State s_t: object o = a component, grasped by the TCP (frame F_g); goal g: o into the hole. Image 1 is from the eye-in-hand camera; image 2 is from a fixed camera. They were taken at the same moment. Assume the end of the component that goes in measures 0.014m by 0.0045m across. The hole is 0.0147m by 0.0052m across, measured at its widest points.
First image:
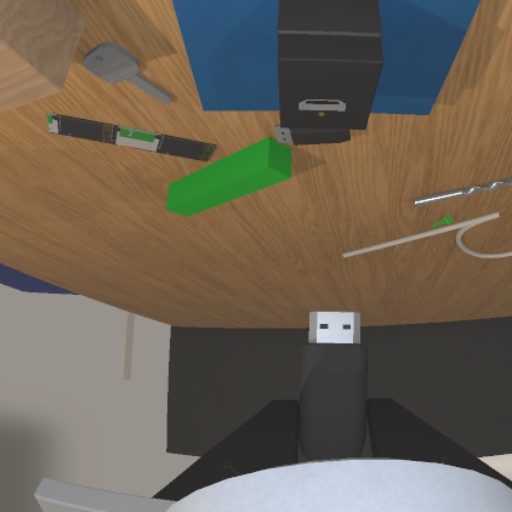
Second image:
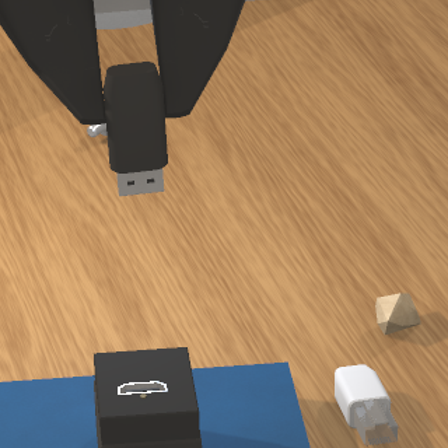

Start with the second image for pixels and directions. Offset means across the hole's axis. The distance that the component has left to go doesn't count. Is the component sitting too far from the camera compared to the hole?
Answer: Yes

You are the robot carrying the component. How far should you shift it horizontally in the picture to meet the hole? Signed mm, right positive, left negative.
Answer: -2 mm

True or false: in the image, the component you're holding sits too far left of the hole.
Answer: False

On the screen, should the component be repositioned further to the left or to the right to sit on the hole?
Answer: It should be repositioned further to the left.

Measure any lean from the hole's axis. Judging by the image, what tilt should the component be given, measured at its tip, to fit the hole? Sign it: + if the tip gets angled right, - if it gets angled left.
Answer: -1.8°

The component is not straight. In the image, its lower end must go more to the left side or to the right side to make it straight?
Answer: left

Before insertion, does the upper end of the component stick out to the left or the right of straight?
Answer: left
